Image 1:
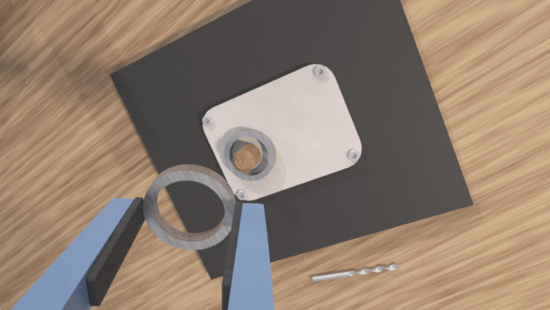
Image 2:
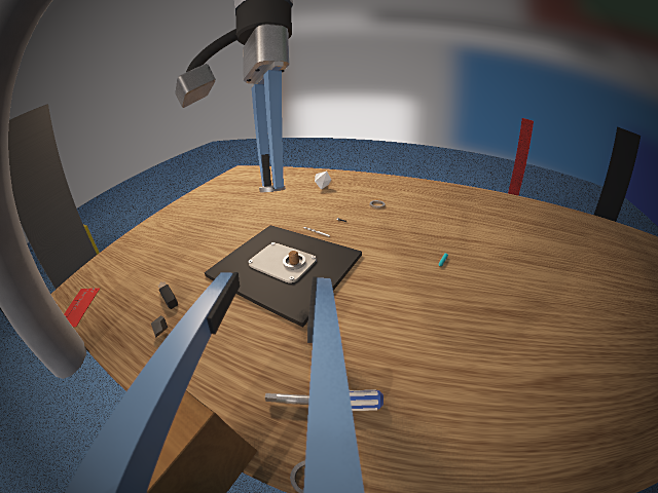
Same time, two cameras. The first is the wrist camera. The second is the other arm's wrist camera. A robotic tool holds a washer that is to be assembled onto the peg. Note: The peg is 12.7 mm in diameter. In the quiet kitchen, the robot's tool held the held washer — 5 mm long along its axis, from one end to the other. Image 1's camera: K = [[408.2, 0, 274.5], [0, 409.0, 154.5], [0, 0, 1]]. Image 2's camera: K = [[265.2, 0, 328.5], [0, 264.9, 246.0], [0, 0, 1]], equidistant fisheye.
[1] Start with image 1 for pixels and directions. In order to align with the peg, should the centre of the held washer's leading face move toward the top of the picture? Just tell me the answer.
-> no
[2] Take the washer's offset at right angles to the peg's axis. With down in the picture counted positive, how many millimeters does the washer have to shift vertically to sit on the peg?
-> 11.3 mm
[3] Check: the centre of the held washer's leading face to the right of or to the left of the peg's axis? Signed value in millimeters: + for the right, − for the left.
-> 9.5
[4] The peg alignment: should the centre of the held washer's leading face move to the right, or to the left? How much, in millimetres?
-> 9.5 mm left
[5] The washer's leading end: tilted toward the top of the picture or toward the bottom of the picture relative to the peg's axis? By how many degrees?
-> 8° up
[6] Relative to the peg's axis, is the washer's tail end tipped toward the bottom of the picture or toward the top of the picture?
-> down
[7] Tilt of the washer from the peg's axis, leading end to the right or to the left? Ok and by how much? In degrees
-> 13° left
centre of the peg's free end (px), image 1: (242, 162)
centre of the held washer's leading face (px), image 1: (192, 204)
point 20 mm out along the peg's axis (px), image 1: (230, 173)
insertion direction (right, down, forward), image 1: [0.23, -0.27, 0.94]
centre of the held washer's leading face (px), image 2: (272, 190)
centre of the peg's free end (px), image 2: (293, 252)
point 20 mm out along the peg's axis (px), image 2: (291, 239)
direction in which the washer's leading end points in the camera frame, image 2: [0.06, 0.95, 0.32]
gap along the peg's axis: 84.0 mm
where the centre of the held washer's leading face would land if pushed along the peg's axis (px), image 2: (281, 252)
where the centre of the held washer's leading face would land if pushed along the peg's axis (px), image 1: (259, 142)
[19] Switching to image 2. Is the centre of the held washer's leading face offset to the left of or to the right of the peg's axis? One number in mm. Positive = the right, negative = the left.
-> -14.1
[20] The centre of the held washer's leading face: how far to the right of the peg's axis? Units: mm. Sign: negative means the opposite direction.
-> -14.1
